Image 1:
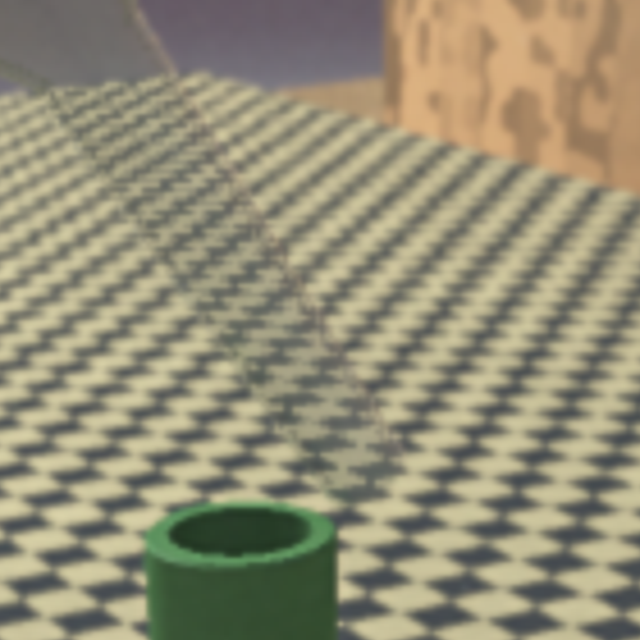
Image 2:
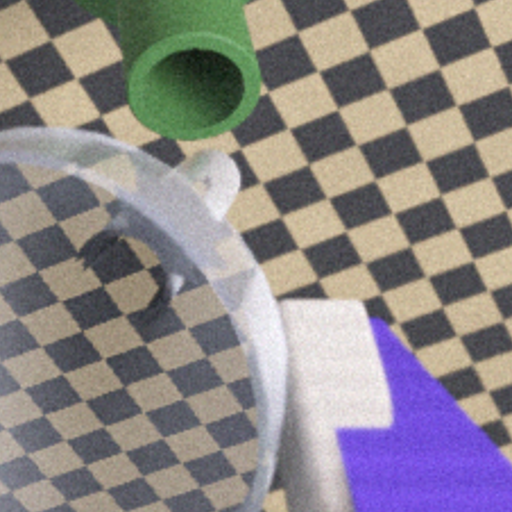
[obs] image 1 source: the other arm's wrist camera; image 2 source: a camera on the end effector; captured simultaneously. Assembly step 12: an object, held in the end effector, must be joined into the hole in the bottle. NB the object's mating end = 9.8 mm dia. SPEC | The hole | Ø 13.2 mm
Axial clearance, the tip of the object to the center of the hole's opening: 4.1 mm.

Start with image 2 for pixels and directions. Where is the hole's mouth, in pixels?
(193, 89)

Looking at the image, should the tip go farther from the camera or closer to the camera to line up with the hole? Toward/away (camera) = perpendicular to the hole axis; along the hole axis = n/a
closer

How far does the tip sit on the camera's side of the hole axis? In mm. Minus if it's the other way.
-11.6

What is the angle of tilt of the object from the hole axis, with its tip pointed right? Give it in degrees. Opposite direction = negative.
12

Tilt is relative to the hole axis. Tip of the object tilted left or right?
Right

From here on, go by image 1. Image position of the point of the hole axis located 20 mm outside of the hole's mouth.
(232, 303)

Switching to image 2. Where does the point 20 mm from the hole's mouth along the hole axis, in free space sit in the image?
(212, 198)

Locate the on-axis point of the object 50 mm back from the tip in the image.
(112, 291)

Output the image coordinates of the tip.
(209, 178)

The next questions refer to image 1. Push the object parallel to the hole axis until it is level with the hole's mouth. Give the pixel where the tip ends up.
(365, 518)

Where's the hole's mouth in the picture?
(240, 531)

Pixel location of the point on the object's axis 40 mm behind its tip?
(126, 111)

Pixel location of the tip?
(365, 474)

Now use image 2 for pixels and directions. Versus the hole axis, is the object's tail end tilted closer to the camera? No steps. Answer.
yes

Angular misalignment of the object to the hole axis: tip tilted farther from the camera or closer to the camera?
farther

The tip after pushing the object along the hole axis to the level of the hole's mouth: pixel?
(206, 157)
